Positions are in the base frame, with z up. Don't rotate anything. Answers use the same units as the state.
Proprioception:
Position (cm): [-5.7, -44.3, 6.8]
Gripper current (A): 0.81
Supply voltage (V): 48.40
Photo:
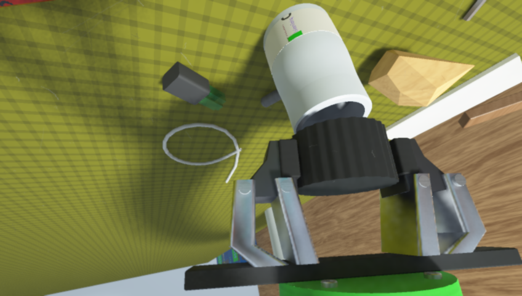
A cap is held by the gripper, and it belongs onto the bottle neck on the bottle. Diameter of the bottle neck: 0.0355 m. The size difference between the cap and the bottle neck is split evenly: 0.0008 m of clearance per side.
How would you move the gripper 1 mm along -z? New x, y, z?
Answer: [-5.7, -44.3, 6.7]
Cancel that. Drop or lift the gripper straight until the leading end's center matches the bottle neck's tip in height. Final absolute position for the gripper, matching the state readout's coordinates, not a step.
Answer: [-5.7, -44.3, 6.2]
